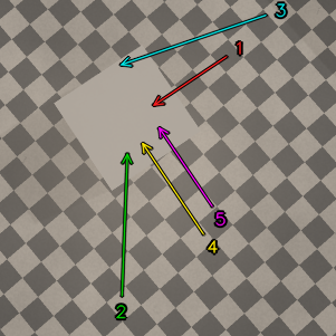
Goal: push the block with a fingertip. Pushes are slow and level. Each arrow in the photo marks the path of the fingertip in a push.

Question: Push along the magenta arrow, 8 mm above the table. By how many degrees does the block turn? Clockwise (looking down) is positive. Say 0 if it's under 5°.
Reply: -33

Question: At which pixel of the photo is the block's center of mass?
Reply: (128, 120)

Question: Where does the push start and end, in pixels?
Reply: From (212, 206) to (159, 128)
